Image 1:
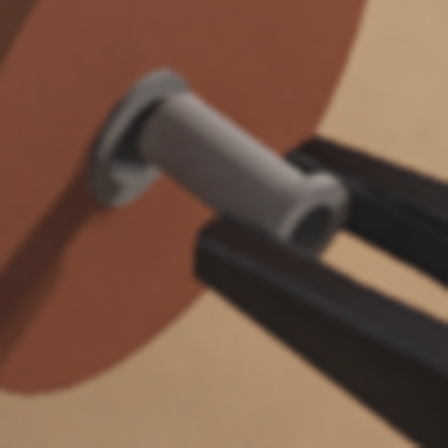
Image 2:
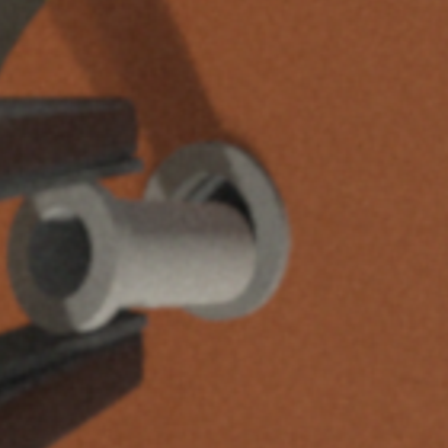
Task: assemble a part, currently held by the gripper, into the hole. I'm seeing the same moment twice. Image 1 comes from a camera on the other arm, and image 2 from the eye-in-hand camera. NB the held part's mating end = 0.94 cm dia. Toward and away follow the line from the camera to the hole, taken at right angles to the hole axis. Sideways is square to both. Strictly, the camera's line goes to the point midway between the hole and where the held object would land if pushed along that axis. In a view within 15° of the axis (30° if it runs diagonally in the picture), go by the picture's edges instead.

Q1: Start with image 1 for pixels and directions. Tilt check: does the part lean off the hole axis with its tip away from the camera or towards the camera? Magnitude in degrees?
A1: Away, 4°

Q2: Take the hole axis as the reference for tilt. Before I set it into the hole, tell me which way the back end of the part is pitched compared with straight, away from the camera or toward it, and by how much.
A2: Toward the camera by 4°

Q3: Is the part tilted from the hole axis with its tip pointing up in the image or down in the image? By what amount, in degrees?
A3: Up, 4°

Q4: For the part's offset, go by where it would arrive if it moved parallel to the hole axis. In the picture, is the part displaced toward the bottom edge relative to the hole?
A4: No

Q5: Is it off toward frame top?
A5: Yes
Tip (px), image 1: (168, 127)
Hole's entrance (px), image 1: (143, 141)
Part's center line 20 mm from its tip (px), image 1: (294, 220)
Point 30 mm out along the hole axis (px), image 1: (352, 270)
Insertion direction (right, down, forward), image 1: [-0.69, -0.40, 0.61]
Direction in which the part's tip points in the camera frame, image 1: [-0.60, -0.44, 0.66]
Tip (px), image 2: (215, 252)
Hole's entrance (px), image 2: (208, 230)
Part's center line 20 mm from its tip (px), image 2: (77, 253)
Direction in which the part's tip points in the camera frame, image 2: [0.64, 0.19, 0.75]
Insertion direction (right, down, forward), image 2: [0.64, 0.08, 0.76]
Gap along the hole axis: 2 mm
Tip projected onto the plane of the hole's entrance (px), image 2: (227, 250)
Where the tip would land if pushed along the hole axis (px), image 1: (154, 119)

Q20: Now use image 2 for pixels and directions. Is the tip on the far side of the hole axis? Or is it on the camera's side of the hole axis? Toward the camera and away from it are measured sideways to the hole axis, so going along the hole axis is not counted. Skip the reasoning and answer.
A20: Camera's side
